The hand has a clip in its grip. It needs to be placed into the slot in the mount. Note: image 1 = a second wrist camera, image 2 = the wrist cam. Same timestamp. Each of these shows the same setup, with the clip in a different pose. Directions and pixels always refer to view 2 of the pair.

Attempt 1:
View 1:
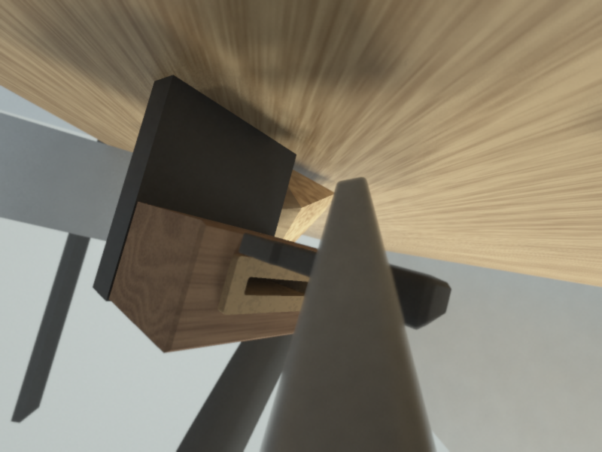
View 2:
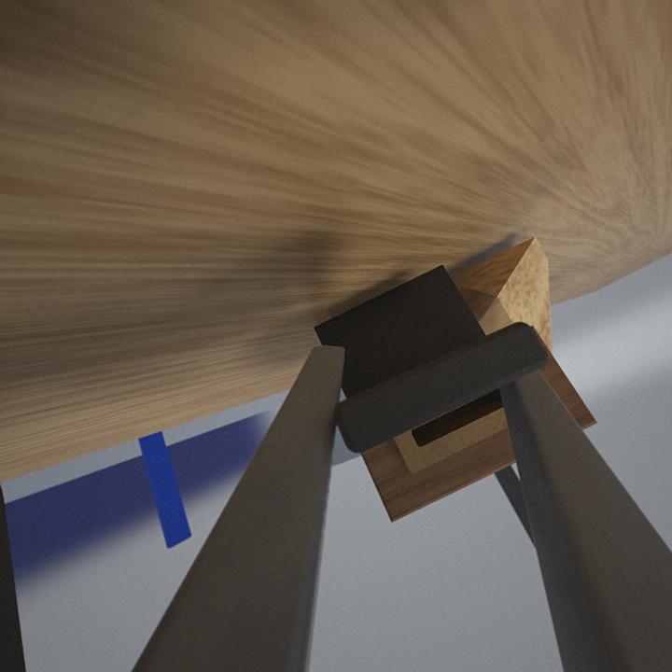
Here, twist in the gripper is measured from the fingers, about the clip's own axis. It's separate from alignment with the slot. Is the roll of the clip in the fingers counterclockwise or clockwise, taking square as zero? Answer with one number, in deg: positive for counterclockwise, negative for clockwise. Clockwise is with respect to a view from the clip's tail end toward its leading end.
29

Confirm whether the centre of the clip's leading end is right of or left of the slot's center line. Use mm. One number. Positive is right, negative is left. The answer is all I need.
-15.1

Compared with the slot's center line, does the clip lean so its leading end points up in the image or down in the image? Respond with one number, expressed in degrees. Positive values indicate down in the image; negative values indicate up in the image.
2
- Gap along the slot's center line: 5.0 mm

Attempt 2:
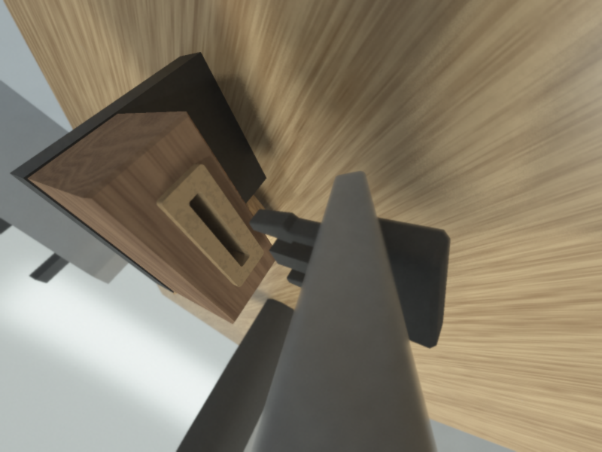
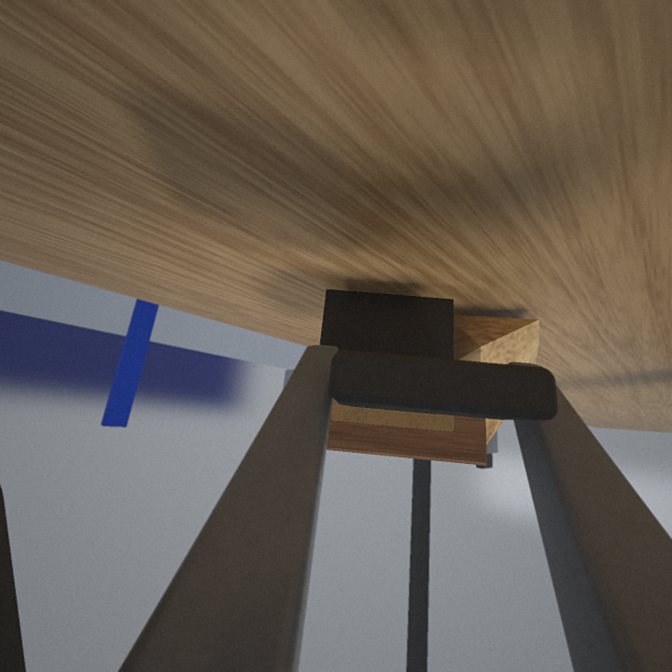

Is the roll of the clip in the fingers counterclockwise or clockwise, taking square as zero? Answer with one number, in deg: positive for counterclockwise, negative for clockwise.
0

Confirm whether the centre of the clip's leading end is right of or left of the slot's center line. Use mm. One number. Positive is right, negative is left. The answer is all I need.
0.0

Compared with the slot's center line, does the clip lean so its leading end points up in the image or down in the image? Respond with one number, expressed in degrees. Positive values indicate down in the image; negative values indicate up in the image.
0
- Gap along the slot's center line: 18.4 mm
